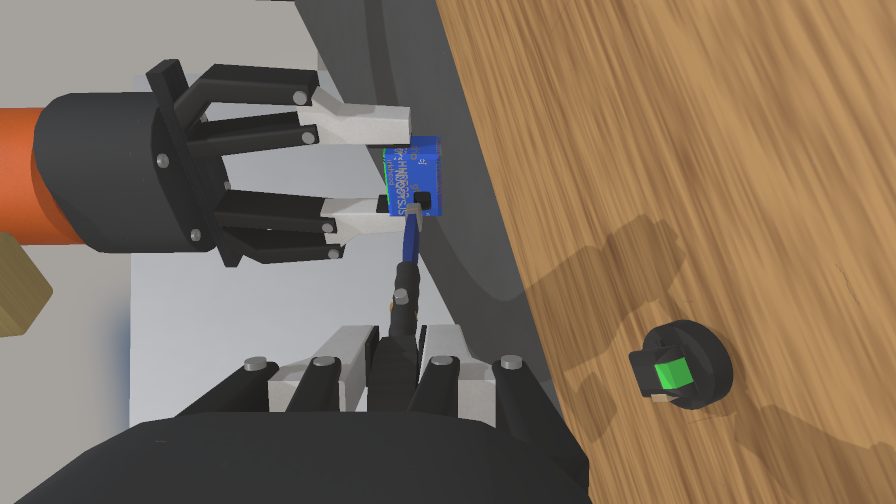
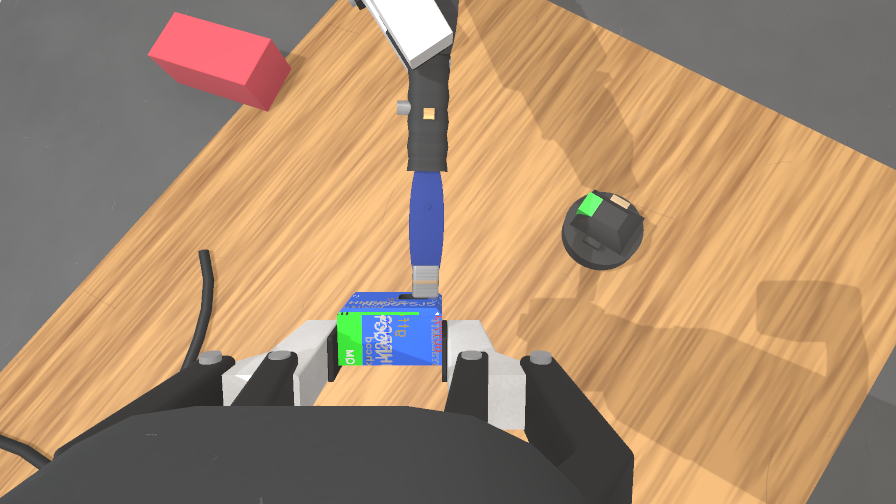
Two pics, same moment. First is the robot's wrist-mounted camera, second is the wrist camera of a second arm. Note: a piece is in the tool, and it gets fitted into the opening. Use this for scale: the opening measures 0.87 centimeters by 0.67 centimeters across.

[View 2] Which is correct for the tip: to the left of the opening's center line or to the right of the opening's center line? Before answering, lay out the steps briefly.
Tip at (425, 294), opening at (413, 296)
Gap along the axis ≈ 1.3 mm
Pushed straight in, it lands at (425, 299)
Its miss has a component of 11.4 px to the right
Scale that way ≈ 3.36 px/mm
Offset = 11.4 / 3.36 = 3.4 mm
So: Right

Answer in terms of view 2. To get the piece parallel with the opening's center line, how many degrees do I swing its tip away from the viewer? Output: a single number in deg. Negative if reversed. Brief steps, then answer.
If it were straight, the piece would be seen about 76° from end-on
It's seen about 75° from end-on
Its rear end leans 76 - 75 = 1° toward the viewer, so its tip points away from the viewer
So: -1

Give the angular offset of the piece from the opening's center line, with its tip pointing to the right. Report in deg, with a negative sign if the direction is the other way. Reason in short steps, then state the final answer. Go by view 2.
Tip at (425, 294)
50 mm back along its center line: (428, 120)
If it were straight, that would be at (424, 120)
The difference has a component of 3.9 px to the right
At about 3.58 px/mm, that's 3.9 / 3.58 = 1.1 mm
Its rear end leans asin(1.1 / 50) = 1° that way, so its tip points to the left
So: -1

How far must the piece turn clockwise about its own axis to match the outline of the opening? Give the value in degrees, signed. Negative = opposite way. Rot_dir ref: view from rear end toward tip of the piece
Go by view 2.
5

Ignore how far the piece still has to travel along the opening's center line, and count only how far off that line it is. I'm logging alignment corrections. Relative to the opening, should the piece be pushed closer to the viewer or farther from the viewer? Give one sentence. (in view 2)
It should be pushed farther from the viewer.
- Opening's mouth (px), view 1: (422, 201)
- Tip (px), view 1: (414, 210)
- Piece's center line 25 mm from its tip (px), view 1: (410, 252)
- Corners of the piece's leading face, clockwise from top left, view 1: (406, 203), (420, 202), (423, 217), (409, 218)
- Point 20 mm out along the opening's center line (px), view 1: (420, 232)
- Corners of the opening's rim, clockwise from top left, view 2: (400, 293), (428, 293), (427, 299), (398, 299)
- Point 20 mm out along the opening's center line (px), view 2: (413, 230)
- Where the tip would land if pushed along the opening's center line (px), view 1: (414, 208)

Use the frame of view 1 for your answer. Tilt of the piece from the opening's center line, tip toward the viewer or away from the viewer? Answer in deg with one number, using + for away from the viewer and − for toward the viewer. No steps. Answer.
-1
